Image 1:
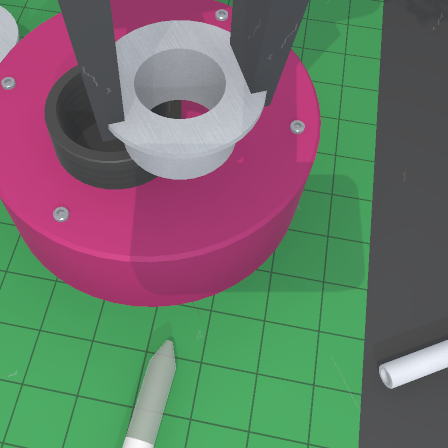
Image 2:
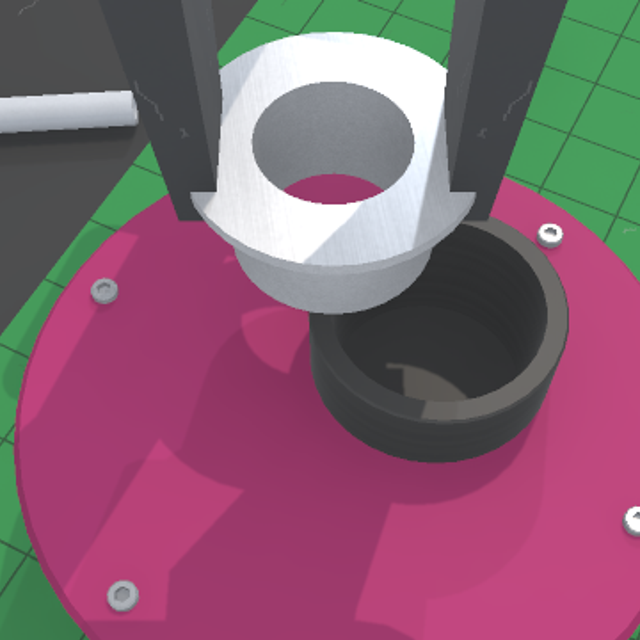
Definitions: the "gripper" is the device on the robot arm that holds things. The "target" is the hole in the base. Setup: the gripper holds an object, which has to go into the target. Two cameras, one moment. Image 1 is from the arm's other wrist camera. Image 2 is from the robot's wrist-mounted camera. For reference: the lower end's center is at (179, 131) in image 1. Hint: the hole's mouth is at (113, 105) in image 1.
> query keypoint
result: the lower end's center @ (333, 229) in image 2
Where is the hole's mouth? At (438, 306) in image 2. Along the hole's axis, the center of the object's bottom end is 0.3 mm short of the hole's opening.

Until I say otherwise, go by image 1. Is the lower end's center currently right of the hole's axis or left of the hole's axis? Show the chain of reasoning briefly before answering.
Lower end at (179, 131), hole at (113, 105)
Gap along the axis ≈ 0.3 mm
Pushed straight in, it lands at (179, 132)
Its miss has a component of 64.3 px right
Scale that way ≈ 3.47 px/mm
Offset = 64.3 / 3.47 = 18.5 mm
Final answer: Right
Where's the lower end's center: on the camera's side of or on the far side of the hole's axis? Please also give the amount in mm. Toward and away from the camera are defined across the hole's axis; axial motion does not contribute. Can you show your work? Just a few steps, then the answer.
Image 1: lower end at (179, 131), hole at (113, 105)
Image 2: lower end at (333, 229), hole at (438, 306)
Let g be the gap along the axis, d the offset away from image 1's camera, and s the offset to the right in image 1
s ≈ 18.5 mm
In image 1 it looks -9.6 mm out along the axis: 0.66 g + 0.75 d - 0.06 s = -9.6
In image 2 it looks 9.4 mm out along the axis: 0.57 g - 0.82 d - 0.01 s = 9.4
Solving: g = 0.2 mm, d = -11.5 mm
Final answer: Camera's side, 11.5 mm
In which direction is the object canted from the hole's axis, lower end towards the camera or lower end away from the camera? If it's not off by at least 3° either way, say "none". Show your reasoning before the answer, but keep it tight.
Lower end at (179, 131)
10 mm back along its center line: (179, 107)
If it were straight, that would be at (179, 107)
The difference has a component of 0.3 px towards the camera
At about 2.93 px/mm, that's 0.3 / 2.93 = 0.1 mm
Its back end leans asin(0.1 / 10) = 1° that way, so its lower end points away from the camera
Final answer: none
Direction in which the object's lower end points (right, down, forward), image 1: [0.00, 0.43, 0.90]
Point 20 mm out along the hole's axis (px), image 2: (453, 223)
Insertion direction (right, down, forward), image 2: [0.00, 0.43, 0.90]
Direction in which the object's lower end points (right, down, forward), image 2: [0.00, 0.44, 0.90]
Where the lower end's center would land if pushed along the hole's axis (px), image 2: (333, 230)
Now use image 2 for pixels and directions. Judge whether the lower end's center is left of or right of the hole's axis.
Left
